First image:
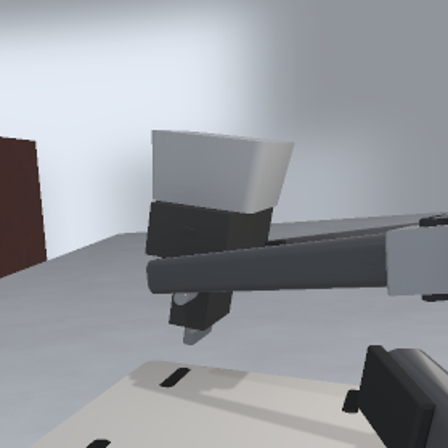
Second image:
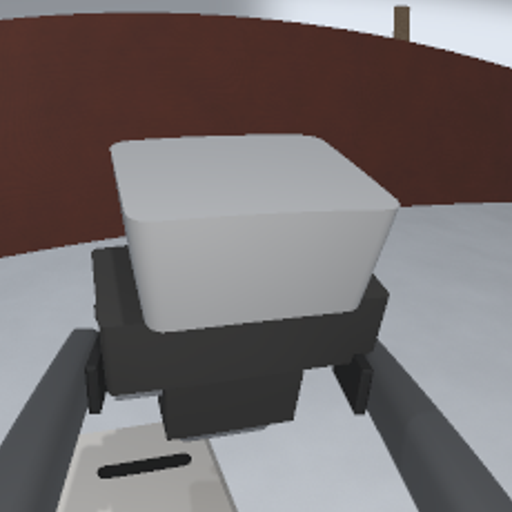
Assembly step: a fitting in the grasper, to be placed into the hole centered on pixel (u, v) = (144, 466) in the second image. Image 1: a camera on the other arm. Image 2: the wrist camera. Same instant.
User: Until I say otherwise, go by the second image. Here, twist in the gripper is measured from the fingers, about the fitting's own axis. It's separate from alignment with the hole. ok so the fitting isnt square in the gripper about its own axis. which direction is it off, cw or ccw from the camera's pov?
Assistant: ccw
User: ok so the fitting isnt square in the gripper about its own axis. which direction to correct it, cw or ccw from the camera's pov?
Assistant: cw
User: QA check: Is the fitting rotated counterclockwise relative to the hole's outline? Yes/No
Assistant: No
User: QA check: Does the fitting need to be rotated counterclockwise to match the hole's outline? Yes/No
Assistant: Yes
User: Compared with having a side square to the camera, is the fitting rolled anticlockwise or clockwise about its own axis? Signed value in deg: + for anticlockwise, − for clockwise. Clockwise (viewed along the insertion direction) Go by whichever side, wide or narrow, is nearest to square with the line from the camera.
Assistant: +18
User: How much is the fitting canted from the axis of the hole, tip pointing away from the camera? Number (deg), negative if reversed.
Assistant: +5
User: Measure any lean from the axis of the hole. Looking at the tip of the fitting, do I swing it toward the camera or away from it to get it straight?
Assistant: Toward
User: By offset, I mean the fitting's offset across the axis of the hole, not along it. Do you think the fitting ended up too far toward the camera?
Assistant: No
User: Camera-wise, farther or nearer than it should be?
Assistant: Farther
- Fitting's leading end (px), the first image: [197, 337]
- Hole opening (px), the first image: [175, 377]
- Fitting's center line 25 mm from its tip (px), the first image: [209, 255]
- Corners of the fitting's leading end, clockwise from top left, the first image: [182, 343], [202, 329], [211, 331], [192, 345]
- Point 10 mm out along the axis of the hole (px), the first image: [177, 343]
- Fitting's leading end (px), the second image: [223, 430]
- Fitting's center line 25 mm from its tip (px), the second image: [231, 341]
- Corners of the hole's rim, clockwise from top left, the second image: [96, 467], [188, 451], [192, 464], [99, 480]
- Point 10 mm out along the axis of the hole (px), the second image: [142, 434]
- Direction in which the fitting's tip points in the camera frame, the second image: [-0.02, 0.75, 0.66]
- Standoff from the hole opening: 8 mm
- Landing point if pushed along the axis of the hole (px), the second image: [221, 456]
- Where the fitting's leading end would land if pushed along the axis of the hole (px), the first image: [196, 362]
